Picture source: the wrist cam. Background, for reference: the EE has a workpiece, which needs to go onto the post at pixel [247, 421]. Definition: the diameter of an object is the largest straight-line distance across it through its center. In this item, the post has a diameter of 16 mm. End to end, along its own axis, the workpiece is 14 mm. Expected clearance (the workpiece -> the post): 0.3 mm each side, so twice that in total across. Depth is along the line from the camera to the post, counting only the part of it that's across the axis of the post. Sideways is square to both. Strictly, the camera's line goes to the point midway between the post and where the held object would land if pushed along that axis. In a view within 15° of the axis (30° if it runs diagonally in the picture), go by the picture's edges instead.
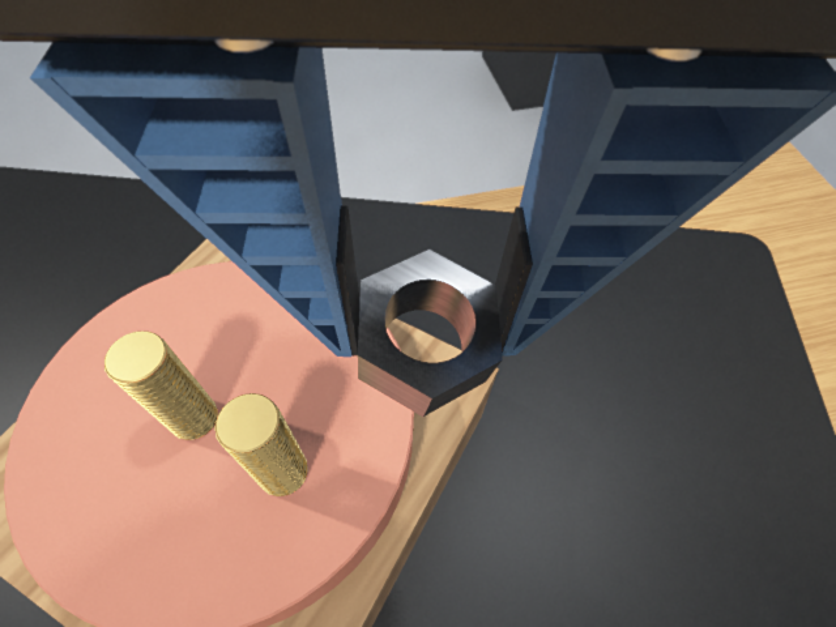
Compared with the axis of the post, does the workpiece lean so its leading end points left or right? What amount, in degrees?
1.4 degrees left

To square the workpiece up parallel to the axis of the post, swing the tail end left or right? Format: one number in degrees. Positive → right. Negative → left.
-1.4

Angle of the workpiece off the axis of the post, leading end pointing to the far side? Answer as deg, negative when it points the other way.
9.0
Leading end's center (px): (422, 346)
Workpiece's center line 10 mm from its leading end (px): (428, 327)
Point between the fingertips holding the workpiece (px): (426, 330)
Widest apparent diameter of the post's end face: 63 px
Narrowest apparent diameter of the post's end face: 52 px
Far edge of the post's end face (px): (241, 395)
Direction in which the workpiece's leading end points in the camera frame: [-0.11, 0.39, 0.91]
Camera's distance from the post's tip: 13.3 cm

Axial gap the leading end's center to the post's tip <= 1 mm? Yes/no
No
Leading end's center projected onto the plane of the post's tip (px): (418, 402)
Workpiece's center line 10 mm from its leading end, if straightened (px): (424, 320)
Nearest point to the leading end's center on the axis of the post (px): (208, 368)
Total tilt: 9.1 degrees
